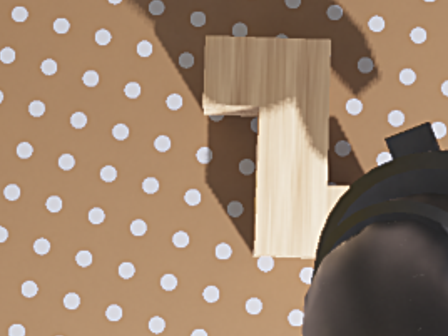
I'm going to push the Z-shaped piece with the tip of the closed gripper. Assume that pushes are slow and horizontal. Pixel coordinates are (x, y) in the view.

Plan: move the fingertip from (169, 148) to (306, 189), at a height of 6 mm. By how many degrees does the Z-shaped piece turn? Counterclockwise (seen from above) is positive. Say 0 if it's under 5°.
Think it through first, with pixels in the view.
In the view, it goes mostly right.
The center of mass is at (291, 150).
The push's line passes below the center of mass.
Pushing right, below the center of mass, turns it counterclockwise.
Answer: 26
